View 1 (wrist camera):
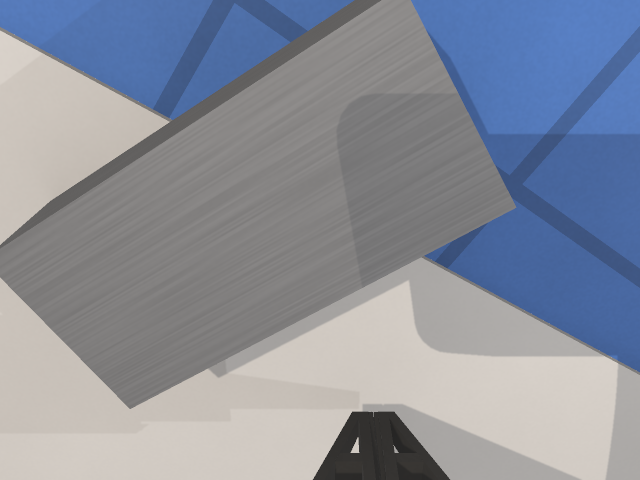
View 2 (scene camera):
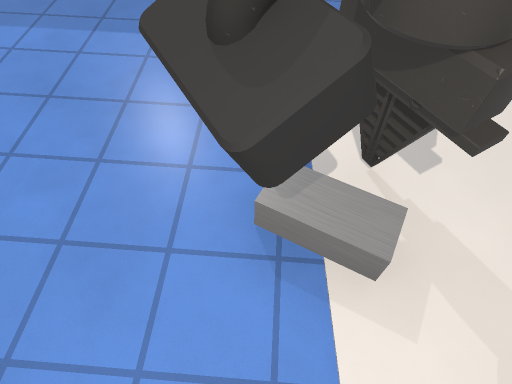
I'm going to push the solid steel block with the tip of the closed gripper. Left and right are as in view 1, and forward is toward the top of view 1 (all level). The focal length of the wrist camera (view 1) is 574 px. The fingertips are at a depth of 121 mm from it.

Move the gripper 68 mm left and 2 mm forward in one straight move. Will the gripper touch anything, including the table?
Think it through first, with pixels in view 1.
Path of the gripper's tip: (372, 420) to (46, 411)
Height above the table: 6 mm to 6 mm
Nothing is in the way.
Answer: No

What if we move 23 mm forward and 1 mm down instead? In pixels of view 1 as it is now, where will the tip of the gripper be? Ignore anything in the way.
(377, 327)

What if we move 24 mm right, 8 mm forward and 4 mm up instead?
(499, 407)

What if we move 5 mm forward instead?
(373, 403)

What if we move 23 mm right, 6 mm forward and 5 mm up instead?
(492, 415)
